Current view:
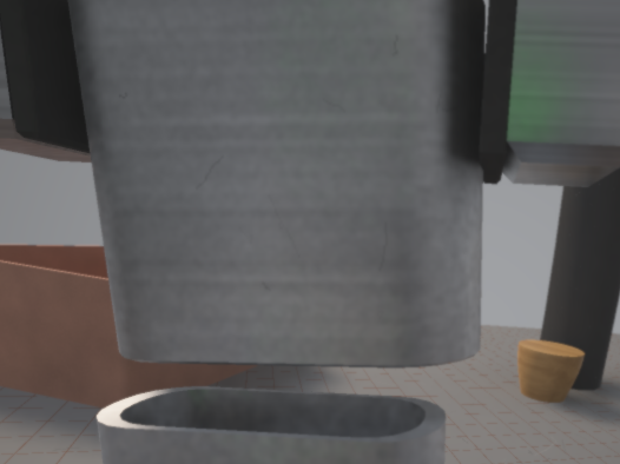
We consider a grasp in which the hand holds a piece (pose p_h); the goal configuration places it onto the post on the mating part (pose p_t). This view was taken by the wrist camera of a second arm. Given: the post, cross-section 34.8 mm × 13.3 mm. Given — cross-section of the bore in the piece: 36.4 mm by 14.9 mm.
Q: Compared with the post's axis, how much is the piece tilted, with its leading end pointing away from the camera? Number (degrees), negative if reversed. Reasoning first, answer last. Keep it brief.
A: Leading end at x=307, y=347
30 mm back along its center line: x=290, y=64
If it were straight, that would be at x=297, y=64
The difference has a component of 1.4 px farther from the camera
At about 3.4 px/mm, that's 1.4 / 3.4 = 0.4 mm
Its tail end leans asin(0.4 / 30) = 1° that way, so its leading end points closer to the camera
Final answer: -1
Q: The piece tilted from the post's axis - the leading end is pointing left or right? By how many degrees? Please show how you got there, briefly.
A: Leading end at x=307, y=347
30 mm back along its center line: x=290, y=64
If it were straight, that would be at x=297, y=64
The difference has a component of 7.4 px left
At about 10.26 px/mm, that's 7.4 / 10.26 = 0.7 mm
Its tail end leans asin(0.7 / 30) = 1° that way, so its leading end points right
Final answer: 1° right
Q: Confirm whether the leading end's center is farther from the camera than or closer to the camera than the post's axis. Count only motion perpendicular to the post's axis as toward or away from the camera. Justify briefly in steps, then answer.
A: Leading end at x=307, y=347, post at x=278, y=410
Gap along the axis ≈ 5.1 mm
Pushed straight on, it lands at x=309, y=389
Its miss has a component of 18.8 px farther from the camera
Scale that way ≈ 2.73 px/mm
Offset = 18.8 / 2.73 = 6.9 mm
Final answer: Farther
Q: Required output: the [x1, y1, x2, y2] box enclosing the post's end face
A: [97, 386, 444, 442]
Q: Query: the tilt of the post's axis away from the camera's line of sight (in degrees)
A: 71
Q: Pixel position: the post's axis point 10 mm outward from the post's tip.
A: x=273, y=314
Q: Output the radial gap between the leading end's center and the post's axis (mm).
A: 7.7
